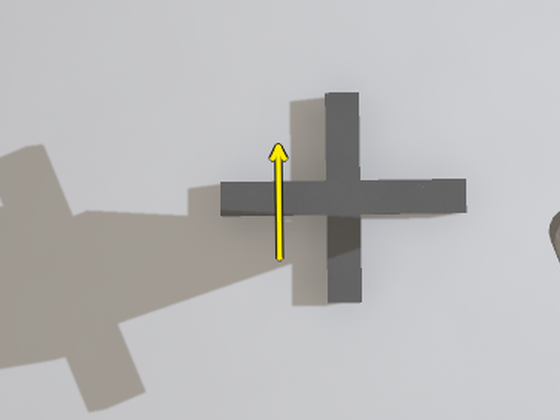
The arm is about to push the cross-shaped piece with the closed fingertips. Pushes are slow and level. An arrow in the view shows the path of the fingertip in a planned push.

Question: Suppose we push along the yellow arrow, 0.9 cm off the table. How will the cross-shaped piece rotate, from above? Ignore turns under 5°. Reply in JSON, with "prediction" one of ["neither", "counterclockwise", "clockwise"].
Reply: {"prediction": "clockwise"}

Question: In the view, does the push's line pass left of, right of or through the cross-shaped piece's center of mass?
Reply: Left of it

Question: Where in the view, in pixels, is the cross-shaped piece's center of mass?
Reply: (343, 197)

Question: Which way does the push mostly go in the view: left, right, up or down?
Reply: up

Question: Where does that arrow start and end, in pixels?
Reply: From (279, 258) to (278, 146)
